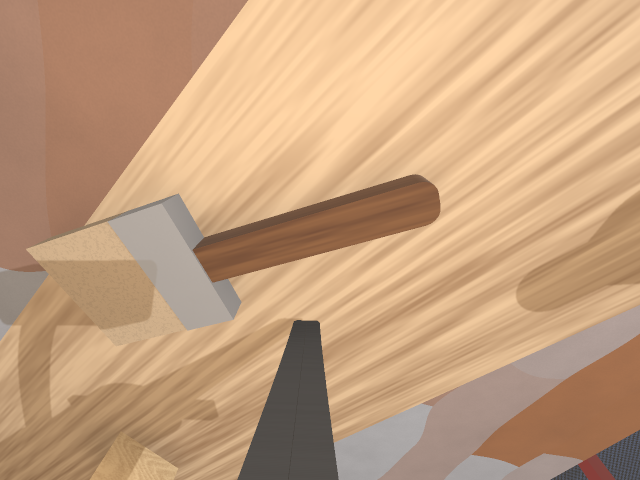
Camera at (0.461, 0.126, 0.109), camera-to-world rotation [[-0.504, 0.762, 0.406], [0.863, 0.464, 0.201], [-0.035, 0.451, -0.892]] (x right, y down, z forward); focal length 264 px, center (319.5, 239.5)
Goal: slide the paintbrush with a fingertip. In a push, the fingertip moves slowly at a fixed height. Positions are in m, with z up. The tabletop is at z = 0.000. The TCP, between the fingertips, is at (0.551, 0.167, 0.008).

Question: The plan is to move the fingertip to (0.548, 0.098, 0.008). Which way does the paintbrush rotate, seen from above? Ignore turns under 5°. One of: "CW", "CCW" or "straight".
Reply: straight

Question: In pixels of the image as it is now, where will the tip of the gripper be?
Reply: (178, 256)

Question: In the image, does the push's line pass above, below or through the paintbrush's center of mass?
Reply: Through it
